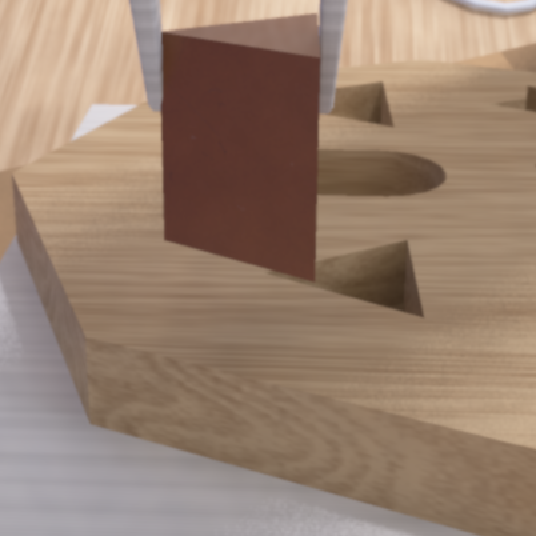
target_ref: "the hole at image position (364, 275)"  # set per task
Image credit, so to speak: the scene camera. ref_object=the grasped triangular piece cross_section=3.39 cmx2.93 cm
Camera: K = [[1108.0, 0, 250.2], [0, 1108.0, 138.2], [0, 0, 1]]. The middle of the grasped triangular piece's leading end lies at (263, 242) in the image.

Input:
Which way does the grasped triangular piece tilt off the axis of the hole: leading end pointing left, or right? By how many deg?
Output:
0°
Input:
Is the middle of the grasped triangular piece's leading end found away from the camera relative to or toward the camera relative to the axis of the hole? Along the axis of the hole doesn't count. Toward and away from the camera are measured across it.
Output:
toward
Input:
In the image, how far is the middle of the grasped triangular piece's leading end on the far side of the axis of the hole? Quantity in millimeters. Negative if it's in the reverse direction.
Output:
-26.8
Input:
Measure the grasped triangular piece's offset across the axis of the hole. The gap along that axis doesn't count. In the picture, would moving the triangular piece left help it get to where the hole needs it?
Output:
No
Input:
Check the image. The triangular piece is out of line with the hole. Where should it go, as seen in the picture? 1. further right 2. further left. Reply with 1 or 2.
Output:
1
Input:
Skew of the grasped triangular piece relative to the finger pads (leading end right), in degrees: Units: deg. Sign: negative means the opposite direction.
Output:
0
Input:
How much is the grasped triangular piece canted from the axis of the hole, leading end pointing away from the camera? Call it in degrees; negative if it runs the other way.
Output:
0
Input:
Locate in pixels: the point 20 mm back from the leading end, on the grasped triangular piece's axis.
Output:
(264, 145)
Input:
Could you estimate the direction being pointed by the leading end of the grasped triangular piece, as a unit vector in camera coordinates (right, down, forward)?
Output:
[0.00, 0.94, 0.33]
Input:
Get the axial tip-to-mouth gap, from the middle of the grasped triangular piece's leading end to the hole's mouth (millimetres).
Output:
19.5
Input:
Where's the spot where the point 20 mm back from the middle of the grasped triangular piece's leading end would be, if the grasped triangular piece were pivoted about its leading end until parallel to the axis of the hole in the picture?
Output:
(264, 145)
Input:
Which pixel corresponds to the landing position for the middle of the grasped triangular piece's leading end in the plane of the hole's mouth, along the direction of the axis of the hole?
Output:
(263, 330)
